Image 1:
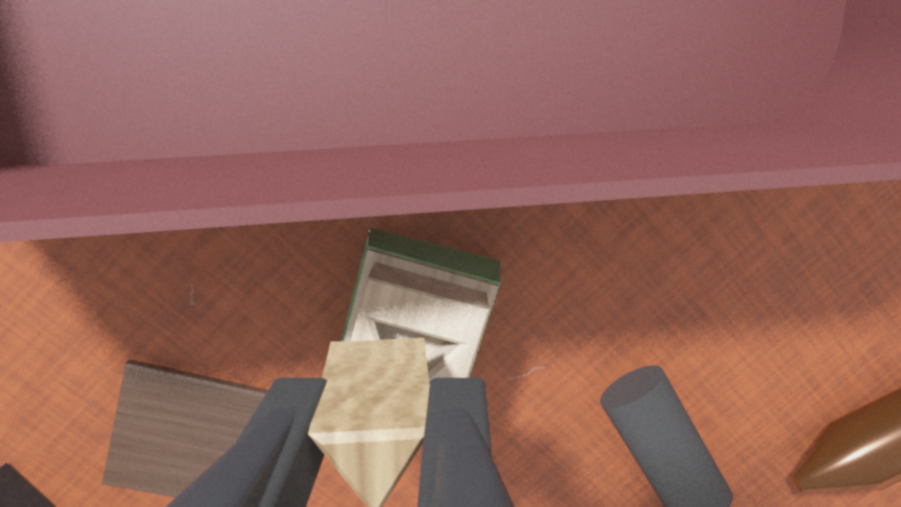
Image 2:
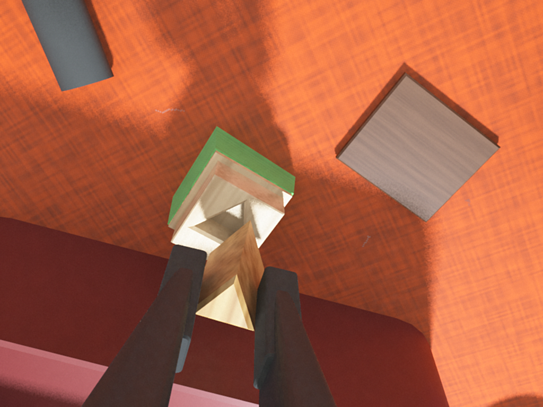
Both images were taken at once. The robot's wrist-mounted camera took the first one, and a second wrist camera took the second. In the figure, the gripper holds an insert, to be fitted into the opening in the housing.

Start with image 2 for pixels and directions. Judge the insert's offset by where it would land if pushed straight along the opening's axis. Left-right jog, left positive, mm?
5.3 mm
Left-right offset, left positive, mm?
-5.3 mm
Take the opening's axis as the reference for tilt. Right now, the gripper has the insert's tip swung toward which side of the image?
Right
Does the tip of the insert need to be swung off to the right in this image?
No.
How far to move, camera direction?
2.5 mm toward the camera.
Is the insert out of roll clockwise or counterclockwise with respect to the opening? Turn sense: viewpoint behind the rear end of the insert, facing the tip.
counterclockwise
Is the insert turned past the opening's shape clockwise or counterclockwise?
counterclockwise
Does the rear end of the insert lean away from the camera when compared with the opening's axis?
no
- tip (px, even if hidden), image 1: (379, 361)
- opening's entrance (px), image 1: (410, 357)
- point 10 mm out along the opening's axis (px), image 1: (406, 381)
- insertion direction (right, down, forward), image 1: [0.00, -0.26, 0.97]
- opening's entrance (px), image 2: (226, 228)
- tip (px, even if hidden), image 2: (242, 245)
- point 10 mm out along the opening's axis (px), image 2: (224, 246)
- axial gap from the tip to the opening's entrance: 4.9 mm
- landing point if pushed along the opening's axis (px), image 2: (242, 237)
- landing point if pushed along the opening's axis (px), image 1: (382, 350)
